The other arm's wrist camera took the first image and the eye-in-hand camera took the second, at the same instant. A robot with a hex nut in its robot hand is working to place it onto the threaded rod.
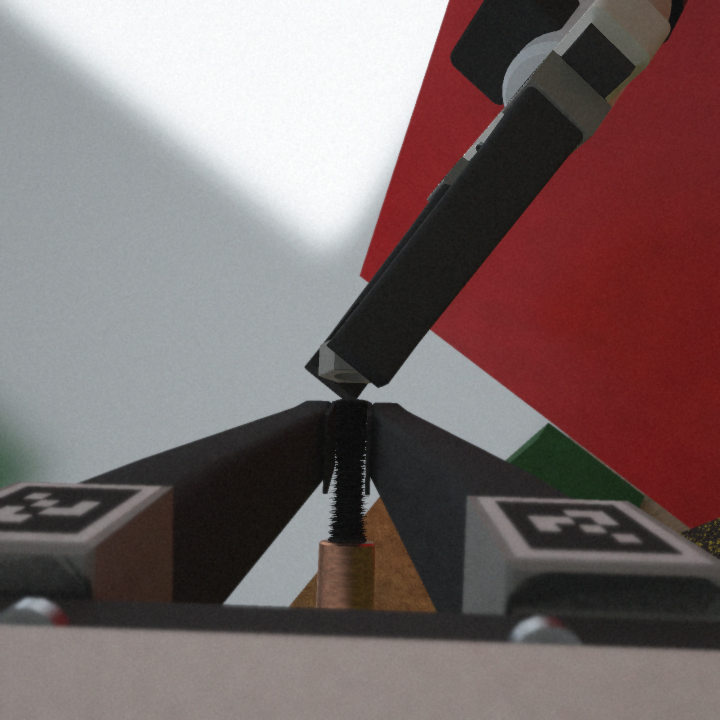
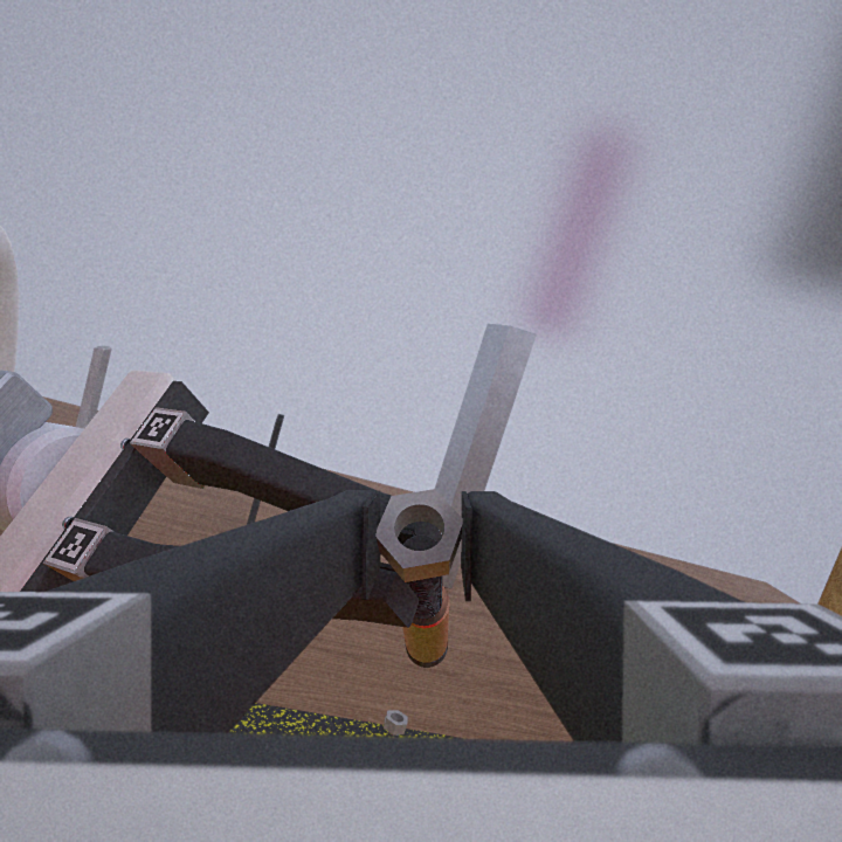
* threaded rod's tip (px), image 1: (352, 401)
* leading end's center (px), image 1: (353, 377)
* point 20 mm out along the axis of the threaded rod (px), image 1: (354, 340)
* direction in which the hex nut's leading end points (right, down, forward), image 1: [-0.03, 0.97, -0.23]
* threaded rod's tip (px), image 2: (421, 554)
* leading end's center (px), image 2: (420, 543)
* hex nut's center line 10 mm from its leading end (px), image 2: (419, 527)
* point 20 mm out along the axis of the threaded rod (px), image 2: (419, 524)
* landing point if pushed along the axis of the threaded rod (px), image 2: (421, 554)
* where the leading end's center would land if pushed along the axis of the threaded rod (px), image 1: (352, 401)

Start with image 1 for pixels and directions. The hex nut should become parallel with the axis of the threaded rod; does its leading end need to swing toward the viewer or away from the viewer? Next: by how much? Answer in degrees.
0°

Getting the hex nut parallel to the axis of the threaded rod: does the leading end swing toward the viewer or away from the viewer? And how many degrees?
0°
